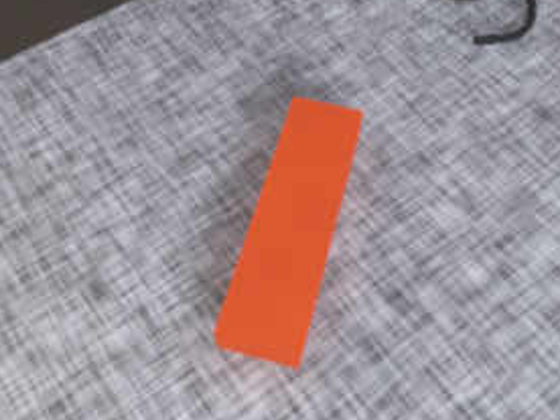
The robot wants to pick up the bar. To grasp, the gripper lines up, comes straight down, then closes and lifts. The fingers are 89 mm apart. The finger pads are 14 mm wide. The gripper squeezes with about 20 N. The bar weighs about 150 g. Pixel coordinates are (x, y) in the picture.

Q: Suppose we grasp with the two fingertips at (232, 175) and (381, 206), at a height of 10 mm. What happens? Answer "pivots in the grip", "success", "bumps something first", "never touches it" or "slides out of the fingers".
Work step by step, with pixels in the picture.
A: Way in: clear.
The fingers overlap it by 14 mm from their tips.
Width at the pads: 43 mm
Once gripped, the pads press on it head-on.
Weight: about 150 g
Center of mass: (295, 220), 21 mm horizontally from the middle of where it's gripped
The pads can hold that.
Answer: success
